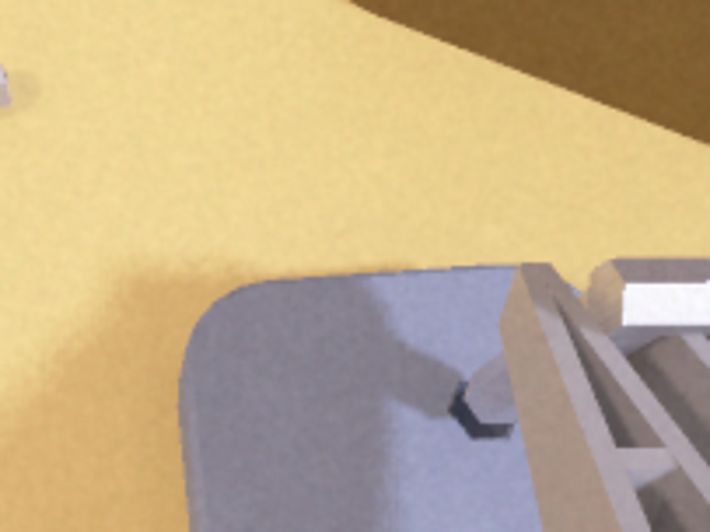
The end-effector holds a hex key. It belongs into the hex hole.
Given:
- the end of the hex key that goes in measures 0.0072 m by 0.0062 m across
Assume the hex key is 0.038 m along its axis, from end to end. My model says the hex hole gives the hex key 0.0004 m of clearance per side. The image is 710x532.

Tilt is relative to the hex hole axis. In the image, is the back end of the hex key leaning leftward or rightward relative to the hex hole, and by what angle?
Rightward, 5°
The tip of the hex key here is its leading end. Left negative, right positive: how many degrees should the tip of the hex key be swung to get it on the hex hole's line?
5°
